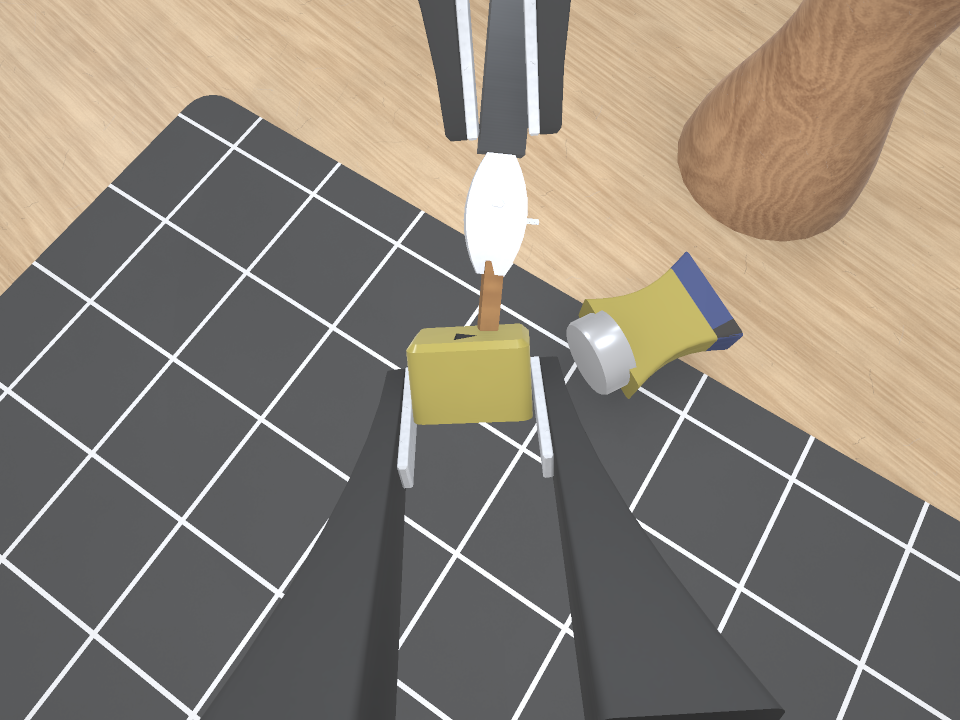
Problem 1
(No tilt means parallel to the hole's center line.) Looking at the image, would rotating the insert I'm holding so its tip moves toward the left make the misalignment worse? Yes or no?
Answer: Yes
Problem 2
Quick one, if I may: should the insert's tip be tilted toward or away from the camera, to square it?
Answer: Away
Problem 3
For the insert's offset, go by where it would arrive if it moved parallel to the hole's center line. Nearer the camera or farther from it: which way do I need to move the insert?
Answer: Nearer the camera.
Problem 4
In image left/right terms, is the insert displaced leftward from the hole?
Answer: No
